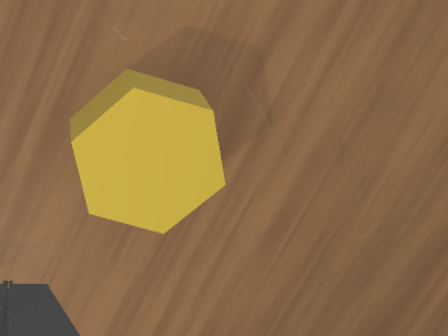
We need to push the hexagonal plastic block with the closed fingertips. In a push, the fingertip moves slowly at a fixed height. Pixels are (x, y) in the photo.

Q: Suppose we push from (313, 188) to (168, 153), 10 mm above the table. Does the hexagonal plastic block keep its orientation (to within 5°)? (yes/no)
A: yes
